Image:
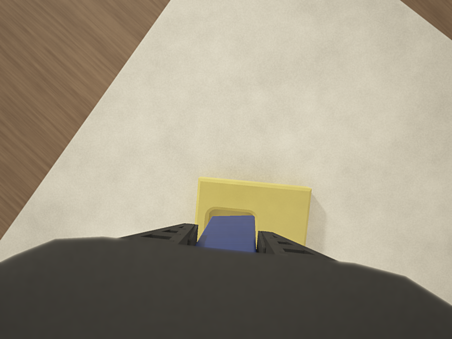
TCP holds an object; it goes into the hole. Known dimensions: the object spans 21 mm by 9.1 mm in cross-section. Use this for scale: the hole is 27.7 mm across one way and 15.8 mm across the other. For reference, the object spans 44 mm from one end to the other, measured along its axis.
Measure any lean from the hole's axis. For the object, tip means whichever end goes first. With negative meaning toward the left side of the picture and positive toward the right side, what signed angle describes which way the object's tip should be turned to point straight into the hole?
-4°
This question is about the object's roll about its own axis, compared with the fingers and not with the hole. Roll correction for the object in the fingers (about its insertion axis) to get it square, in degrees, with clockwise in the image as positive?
8°
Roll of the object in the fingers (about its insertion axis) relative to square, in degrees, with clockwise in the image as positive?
-8°
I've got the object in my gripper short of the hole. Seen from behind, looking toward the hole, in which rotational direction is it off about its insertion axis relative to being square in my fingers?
Counter-clockwise
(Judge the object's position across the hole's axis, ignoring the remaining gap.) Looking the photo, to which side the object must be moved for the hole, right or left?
Left
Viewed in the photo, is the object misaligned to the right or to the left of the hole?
Right
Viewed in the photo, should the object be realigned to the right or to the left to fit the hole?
Left
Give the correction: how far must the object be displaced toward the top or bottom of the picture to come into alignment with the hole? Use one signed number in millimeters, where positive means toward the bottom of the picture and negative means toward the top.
+7.8 mm
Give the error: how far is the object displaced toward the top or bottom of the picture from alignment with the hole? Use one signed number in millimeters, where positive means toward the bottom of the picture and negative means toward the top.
-7.8 mm
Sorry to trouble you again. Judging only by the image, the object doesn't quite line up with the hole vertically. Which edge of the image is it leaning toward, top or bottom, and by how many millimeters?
Top, 7.8 mm
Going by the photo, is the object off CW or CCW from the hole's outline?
It's off 8° CCW.
